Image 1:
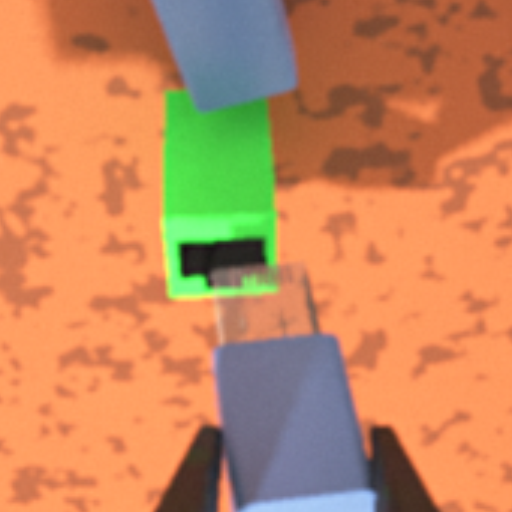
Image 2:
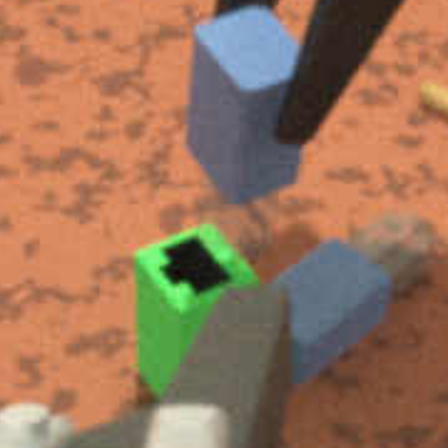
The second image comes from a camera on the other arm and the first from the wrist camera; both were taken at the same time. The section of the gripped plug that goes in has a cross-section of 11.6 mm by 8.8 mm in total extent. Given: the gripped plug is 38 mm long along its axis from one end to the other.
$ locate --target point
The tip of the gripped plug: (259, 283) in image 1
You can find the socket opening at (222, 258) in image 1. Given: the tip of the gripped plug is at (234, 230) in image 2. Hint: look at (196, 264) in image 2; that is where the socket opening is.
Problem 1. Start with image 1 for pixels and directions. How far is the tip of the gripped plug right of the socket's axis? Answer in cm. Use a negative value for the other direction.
0.46
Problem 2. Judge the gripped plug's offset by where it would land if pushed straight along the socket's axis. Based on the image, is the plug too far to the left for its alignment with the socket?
No
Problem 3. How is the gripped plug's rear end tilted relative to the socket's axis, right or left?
Right
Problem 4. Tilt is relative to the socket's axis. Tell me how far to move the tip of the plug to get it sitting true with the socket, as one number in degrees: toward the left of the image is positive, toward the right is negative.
-5°
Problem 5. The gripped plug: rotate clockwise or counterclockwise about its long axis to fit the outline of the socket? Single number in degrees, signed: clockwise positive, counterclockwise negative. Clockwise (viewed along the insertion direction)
0
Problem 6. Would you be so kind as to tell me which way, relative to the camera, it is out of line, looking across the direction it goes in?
Toward the camera
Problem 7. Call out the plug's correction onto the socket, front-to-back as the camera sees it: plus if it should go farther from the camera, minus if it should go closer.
+4.0 mm
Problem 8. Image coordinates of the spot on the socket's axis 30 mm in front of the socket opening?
(228, 430)
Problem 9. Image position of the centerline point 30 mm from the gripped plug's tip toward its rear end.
(295, 469)
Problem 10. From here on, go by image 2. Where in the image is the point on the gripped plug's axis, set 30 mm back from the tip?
(249, 90)
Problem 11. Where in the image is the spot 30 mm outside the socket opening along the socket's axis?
(198, 121)
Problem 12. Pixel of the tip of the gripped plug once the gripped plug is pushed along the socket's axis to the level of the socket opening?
(232, 273)
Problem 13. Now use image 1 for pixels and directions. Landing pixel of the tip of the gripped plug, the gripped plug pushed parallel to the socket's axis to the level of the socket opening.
(256, 233)
